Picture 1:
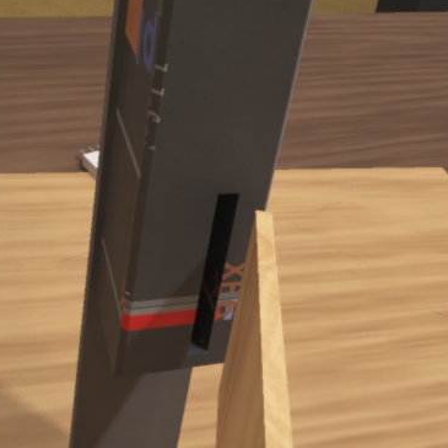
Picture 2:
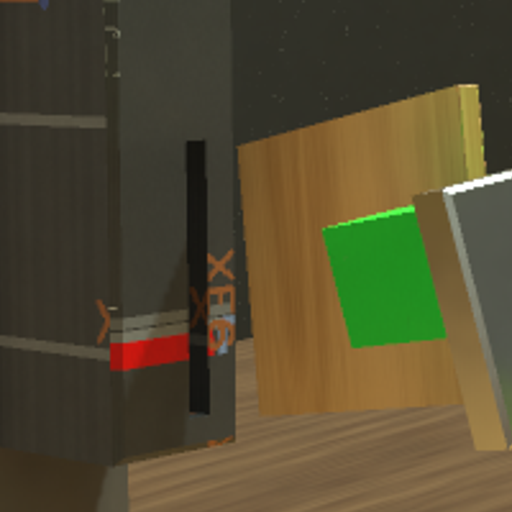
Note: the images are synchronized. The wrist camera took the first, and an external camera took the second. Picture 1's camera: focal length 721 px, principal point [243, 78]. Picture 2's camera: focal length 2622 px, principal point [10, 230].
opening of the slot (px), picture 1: [212, 278]
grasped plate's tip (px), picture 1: [244, 304]
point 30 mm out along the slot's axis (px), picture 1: [264, 405]
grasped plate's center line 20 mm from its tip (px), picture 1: [244, 372]
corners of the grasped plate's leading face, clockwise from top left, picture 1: [256, 209], [271, 212], [233, 392], [218, 389]
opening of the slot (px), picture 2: [197, 279]
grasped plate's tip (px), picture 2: [256, 280]
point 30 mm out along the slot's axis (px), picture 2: [358, 295]
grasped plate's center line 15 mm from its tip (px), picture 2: [306, 272]
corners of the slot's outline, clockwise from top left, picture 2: [185, 141], [206, 139], [209, 414], [189, 418]
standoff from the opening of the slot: 7.8 mm
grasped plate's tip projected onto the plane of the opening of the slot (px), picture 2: [217, 276]
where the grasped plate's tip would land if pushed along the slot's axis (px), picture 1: [231, 276]
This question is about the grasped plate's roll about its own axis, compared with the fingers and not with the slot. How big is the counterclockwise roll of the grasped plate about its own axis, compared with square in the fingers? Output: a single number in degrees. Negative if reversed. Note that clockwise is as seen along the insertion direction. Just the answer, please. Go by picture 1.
-10.7
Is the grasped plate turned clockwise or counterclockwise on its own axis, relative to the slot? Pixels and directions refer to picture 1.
clockwise
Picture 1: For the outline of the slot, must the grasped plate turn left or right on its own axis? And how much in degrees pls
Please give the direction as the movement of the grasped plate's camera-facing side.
2.6 deg left
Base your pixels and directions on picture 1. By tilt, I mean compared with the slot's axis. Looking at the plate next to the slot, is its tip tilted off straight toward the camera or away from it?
Its tip is tilted off away from the camera.
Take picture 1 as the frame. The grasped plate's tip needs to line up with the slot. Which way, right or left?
left
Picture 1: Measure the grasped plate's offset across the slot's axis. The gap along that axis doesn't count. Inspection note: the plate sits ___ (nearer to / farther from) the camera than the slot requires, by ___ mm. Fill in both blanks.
Farther from, 1.8 mm
